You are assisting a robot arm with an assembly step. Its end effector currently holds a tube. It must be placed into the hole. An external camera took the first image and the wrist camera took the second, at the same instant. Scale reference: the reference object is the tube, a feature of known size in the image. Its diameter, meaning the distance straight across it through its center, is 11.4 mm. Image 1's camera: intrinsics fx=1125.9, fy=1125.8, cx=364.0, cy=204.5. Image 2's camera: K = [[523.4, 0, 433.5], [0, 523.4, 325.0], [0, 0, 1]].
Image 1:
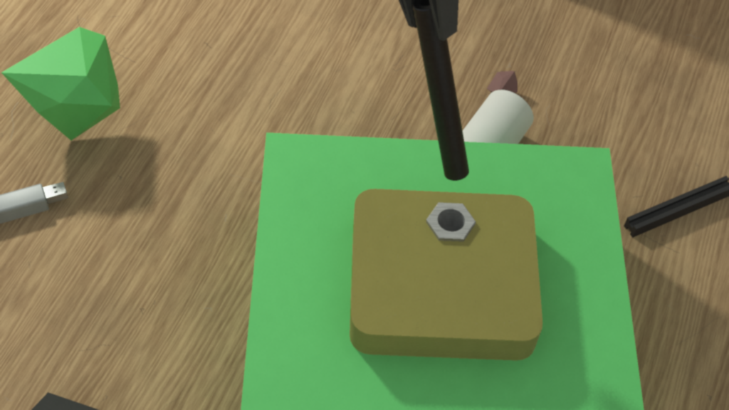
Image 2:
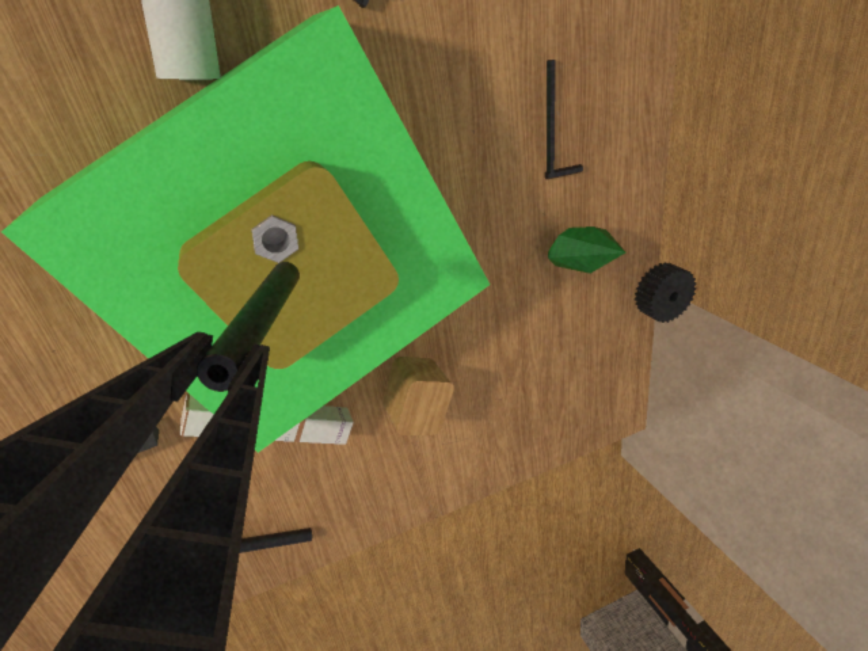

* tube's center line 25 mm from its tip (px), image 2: [272, 293]

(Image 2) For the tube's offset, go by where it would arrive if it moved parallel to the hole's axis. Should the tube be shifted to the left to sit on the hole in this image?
No

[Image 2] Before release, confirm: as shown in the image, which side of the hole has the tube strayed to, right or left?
Left

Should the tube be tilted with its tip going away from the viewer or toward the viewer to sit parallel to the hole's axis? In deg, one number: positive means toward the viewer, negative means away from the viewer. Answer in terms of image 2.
9

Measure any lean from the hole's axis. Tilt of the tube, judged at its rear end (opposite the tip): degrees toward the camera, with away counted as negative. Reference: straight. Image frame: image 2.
9°
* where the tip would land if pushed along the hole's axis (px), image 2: [275, 245]
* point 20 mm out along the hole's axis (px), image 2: [280, 252]

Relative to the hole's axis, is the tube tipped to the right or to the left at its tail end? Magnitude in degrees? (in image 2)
17 degrees left

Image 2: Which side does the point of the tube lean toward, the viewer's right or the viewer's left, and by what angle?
The viewer's right, 17°
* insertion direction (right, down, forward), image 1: [-0.05, 0.57, 0.82]
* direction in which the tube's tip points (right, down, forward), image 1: [0.19, 0.73, 0.65]
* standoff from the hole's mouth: 41.2 mm
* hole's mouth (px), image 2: [275, 240]
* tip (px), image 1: [456, 172]
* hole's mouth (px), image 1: [451, 220]
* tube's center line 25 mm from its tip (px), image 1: [449, 129]
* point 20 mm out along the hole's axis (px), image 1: [455, 196]

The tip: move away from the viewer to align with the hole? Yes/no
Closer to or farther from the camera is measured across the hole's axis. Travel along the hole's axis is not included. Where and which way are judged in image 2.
no

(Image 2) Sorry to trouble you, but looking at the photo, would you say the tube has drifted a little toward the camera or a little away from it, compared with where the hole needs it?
away
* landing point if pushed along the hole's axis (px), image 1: [447, 223]
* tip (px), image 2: [286, 274]

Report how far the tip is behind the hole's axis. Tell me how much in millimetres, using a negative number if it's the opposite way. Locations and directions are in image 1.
-2.4

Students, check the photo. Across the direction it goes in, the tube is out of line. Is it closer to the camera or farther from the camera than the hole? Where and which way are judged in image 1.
Closer
